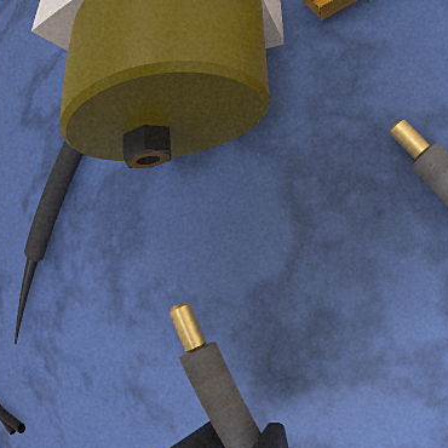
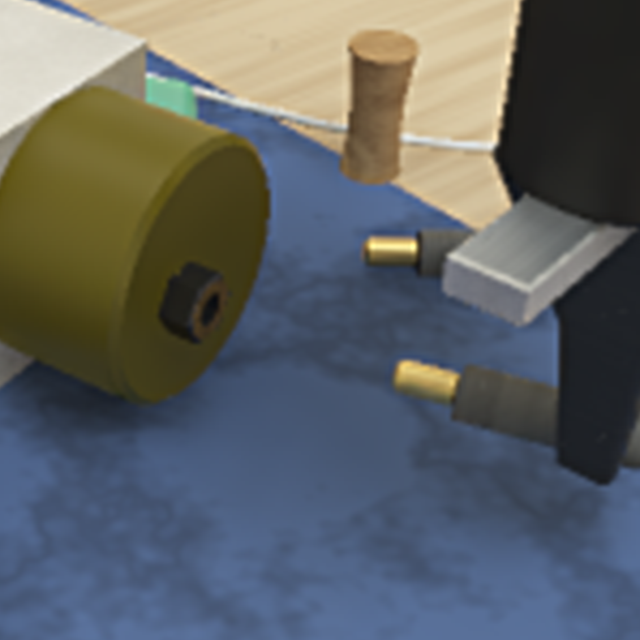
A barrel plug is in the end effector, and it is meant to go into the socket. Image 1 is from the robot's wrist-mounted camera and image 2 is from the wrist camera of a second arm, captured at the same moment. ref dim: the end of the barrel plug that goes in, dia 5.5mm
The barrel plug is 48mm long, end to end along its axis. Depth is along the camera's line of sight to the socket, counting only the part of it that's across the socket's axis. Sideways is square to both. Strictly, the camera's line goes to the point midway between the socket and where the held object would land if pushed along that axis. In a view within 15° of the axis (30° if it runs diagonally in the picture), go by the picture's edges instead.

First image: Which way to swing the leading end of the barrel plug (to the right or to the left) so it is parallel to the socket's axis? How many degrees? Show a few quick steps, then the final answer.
Leading end at (178, 304)
30 mm back along its center line: (233, 422)
If it were straight, that would be at (212, 425)
The difference has a component of 20.3 px to the right
At about 4.0 px/mm, that's 20.3 / 4.0 = 5.1 mm
Its back end leans asin(5.1 / 30) = 10° that way, so its leading end points to the left
=> right, 10°

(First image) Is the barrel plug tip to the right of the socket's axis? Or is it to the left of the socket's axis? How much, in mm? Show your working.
Leading end at (178, 304), socket at (148, 160)
Gap along the axis ≈ 34.5 mm
Pushed straight in, it lands at (157, 156)
Its miss has a component of 9.9 px to the right
Scale that way ≈ 4.11 px/mm
Offset = 9.9 / 4.11 = 2.4 mm
=> right, 2.4 mm

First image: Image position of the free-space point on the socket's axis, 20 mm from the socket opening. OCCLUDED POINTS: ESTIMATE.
(156, 243)

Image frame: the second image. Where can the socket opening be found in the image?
(210, 309)

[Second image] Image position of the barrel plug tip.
(395, 374)

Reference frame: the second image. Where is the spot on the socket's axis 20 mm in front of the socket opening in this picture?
(310, 351)

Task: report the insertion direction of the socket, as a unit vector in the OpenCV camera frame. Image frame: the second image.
[-0.82, -0.38, 0.42]

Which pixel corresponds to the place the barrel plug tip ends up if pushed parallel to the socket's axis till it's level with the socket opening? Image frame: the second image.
(219, 302)

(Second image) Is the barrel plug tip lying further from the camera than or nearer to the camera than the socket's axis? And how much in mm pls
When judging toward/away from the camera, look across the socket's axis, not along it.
further, 2.3 mm

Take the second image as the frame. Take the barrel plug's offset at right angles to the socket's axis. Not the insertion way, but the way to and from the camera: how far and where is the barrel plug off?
2.3 mm too far from the camera
